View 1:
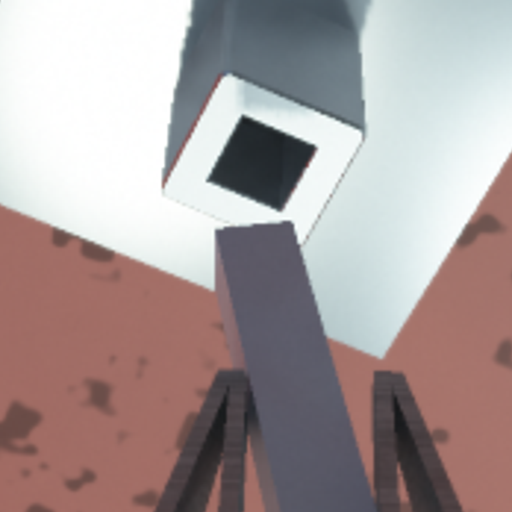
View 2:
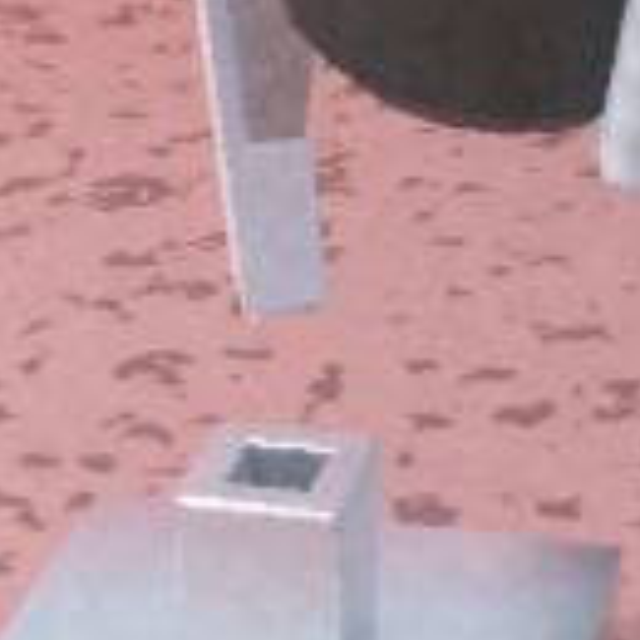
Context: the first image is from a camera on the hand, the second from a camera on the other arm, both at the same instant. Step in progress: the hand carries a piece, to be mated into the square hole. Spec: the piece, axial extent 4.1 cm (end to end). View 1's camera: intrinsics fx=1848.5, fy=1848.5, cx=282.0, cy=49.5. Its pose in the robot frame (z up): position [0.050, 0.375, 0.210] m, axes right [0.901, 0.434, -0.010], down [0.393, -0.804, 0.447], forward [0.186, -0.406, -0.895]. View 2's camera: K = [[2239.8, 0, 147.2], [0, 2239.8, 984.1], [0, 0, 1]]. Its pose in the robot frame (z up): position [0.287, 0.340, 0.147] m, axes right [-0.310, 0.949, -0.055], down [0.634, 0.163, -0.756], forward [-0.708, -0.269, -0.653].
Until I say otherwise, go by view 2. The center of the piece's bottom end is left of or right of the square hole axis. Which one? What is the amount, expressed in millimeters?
Right, 0.5 mm
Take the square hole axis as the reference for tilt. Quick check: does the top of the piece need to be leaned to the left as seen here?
No.
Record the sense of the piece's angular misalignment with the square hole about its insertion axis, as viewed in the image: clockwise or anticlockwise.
anticlockwise
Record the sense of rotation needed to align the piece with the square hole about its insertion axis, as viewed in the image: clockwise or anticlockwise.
clockwise
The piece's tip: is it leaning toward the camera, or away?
away
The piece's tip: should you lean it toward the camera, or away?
toward
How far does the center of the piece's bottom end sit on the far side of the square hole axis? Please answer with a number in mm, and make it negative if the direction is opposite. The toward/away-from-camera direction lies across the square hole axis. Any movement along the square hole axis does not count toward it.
+0.6
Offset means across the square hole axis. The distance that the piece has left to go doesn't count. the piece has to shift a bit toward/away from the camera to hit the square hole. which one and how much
toward, 0.6 mm
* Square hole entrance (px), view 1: (262, 164)
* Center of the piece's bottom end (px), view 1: (252, 253)
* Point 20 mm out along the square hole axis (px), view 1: (258, 267)
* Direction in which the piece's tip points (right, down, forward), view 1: [-0.18, -0.54, 0.82]
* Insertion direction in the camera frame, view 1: [0.01, -0.45, 0.89]
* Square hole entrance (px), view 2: (278, 465)
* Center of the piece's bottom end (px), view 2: (279, 287)
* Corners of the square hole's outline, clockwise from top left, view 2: (248, 441), (331, 449), (308, 490), (224, 481)
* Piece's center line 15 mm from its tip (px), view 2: (262, 146)
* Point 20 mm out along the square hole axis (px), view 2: (274, 274)
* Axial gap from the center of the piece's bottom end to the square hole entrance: 18.4 mm
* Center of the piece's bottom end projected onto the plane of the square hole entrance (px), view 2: (282, 462)
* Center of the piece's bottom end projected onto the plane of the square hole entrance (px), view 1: (257, 159)
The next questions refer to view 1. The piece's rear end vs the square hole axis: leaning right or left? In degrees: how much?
Right, 11°
